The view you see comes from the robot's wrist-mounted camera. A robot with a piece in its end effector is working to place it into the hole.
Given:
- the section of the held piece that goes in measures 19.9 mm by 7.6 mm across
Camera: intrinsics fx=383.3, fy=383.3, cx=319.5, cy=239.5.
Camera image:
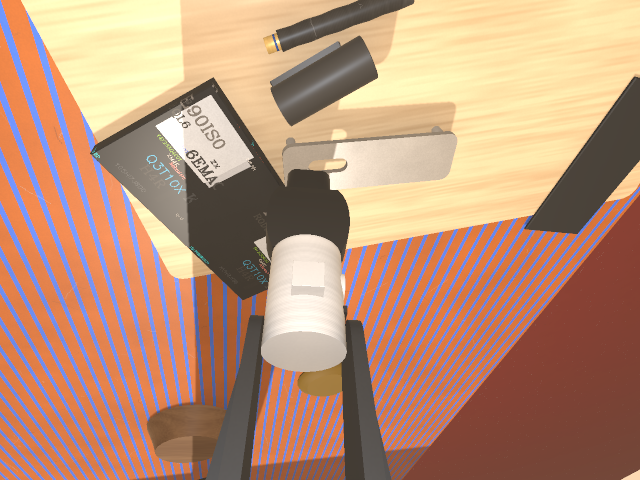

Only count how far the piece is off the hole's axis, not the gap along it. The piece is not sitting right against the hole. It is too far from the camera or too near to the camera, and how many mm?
Too near to the camera, by 7.4 mm.
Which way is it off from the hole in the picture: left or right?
Left
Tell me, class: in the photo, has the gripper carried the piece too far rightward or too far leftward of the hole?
It has carried it too far leftward.
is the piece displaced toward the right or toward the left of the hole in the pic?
toward the left
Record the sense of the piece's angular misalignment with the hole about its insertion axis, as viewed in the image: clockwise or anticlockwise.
clockwise
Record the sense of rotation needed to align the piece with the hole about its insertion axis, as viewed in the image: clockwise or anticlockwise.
anticlockwise
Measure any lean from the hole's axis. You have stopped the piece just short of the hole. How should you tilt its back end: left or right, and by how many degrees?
Right, 9°
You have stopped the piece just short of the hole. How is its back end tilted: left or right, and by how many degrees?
Left, 9°
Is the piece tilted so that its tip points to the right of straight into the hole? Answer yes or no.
yes
